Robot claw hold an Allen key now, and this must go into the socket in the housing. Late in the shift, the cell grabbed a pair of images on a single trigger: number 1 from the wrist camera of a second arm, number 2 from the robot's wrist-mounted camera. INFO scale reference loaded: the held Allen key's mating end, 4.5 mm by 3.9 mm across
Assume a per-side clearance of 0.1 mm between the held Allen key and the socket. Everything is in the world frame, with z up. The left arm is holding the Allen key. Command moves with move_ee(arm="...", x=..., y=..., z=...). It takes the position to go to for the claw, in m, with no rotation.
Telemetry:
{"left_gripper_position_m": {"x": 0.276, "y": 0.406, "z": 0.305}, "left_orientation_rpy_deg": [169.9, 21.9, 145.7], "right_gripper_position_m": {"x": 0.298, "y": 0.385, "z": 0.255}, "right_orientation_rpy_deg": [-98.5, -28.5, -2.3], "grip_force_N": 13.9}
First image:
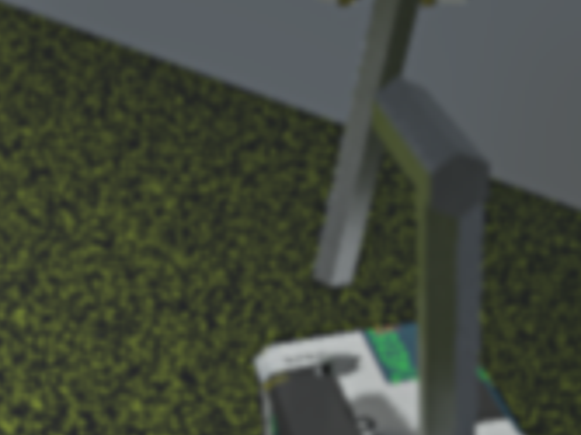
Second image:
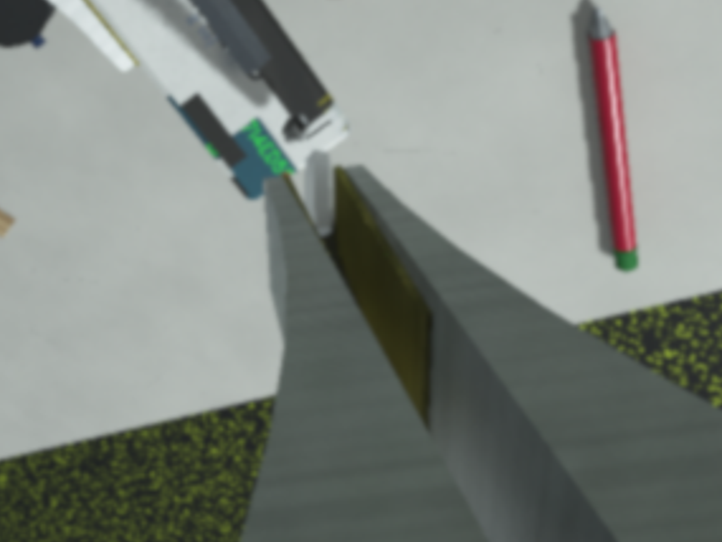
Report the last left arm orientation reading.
[169.9, 21.9, 145.7]
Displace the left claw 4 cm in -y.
move_ee(arm="left", x=0.276, y=0.366, z=0.305)
